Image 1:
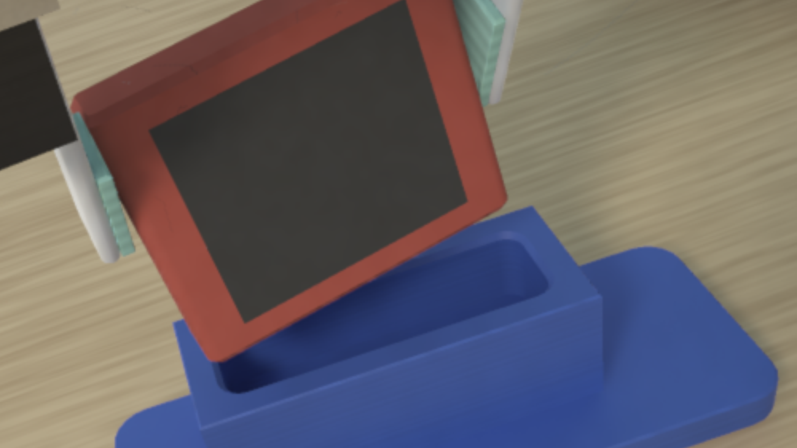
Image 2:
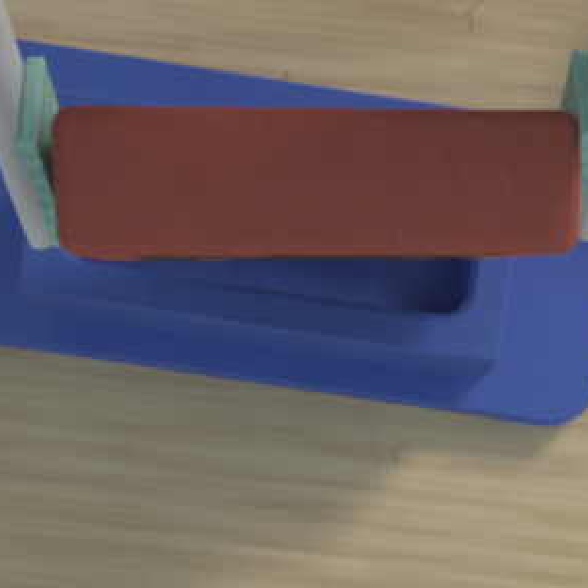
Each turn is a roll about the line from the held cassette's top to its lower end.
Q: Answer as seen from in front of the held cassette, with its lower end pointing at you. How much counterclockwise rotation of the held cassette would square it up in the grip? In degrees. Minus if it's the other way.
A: -1
